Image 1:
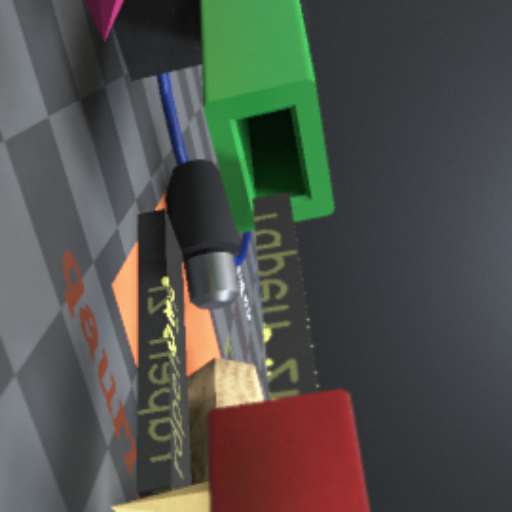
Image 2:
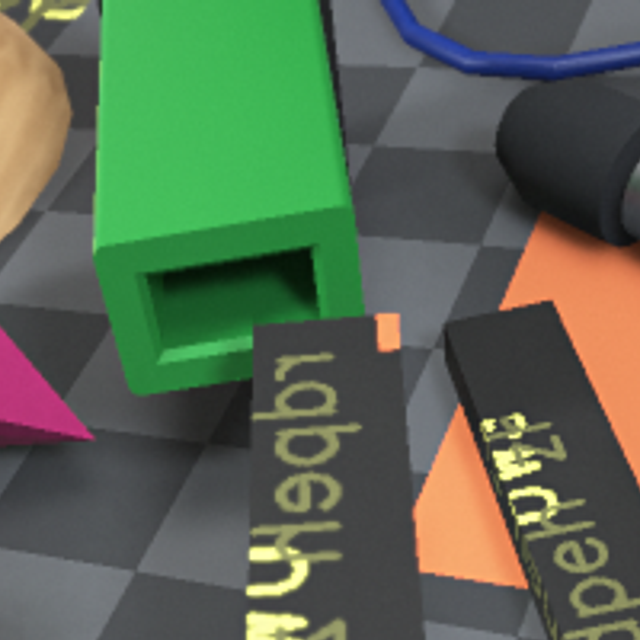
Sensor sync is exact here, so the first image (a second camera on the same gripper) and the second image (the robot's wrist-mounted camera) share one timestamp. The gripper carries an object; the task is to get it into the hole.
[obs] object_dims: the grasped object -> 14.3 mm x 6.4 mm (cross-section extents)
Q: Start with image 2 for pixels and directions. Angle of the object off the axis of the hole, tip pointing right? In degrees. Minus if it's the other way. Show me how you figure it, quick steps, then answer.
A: Tip at (327, 344)
30 mm back along its center line: (334, 554)
If it were straight, that would be at (355, 553)
The difference has a component of 20.8 px left
At about 11.4 px/mm, that's 20.8 / 11.4 = 1.8 mm
Its rear end leans asin(1.8 / 30) = 3° that way, so its tip points right
So: 3
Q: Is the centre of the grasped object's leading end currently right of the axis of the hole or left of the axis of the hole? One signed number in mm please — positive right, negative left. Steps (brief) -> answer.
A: Tip at (327, 344), hole at (235, 306)
Gap along the axis ≈ 6.9 mm
Pushed straight in, it lands at (321, 304)
Its miss has a component of 85.8 px right
Scale that way ≈ 9.64 px/mm
Offset = 85.8 / 9.64 = 8.9 mm
So: 8.9
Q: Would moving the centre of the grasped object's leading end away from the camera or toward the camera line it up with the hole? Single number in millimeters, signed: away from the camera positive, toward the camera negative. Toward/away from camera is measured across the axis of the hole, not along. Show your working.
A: Image 2: tip at (327, 344), hole at (235, 306)
Image 1: tip at (276, 230), hole at (272, 162)
Let g be the gap along the axis, d the offset away from image 2's camera, and s the offset to the right in image 2
s ≈ 8.9 mm
In image 2 it looks 4.3 mm out along the axis: 0.56 g + 0.82 d - 0.04 s = 4.3
In image 1 it looks -0.7 mm across the axis (right is positive): -1.0 d + 0.03 s = -0.7
Solving: g = 6.9 mm, d = 1.0 mm
So: -1.0
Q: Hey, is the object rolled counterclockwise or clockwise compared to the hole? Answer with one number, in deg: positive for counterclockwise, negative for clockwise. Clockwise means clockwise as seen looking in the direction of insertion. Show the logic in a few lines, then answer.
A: Across its tip, its midline runs from (256, 350) to (398, 338)
Matched to the hole, that would run from (257, 353) to (398, 336)
So it's rolled about 3° clockwise
So: -3
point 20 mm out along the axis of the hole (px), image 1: (281, 235)
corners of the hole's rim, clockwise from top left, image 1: (235, 123), (290, 110), (306, 197), (256, 208)
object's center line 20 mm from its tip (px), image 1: (285, 302)
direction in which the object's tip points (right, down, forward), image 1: [-0.04, -0.76, 0.65]
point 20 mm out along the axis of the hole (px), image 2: (244, 431)
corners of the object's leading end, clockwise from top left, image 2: (253, 323), (397, 311), (399, 364), (260, 376)
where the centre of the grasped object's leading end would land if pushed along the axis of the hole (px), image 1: (273, 206)
